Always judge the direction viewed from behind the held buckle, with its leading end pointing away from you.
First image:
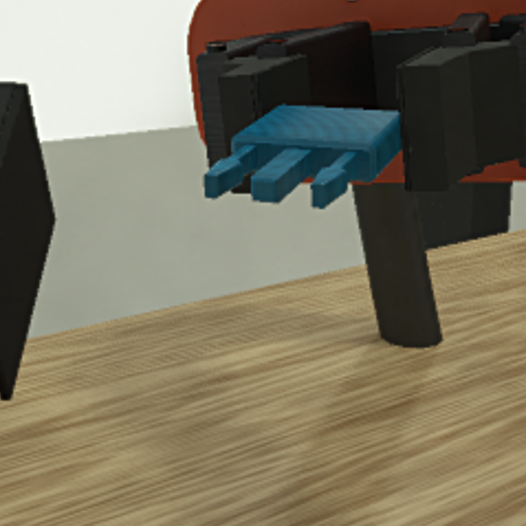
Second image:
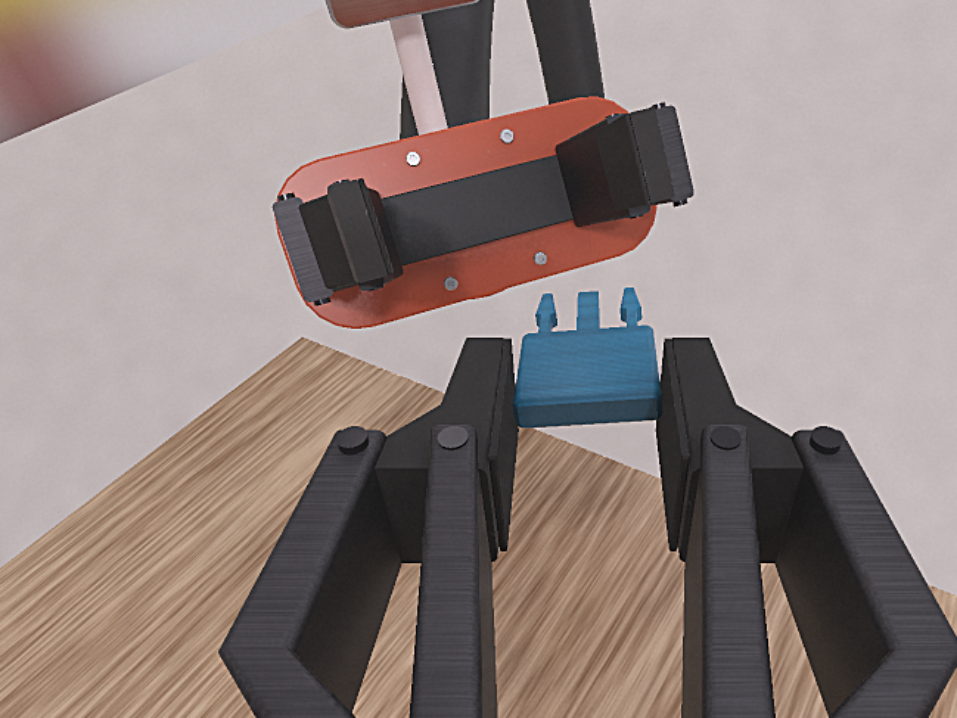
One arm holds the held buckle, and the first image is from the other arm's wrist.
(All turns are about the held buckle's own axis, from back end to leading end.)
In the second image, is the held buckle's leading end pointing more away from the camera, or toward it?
Away
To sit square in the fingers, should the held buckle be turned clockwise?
Yes
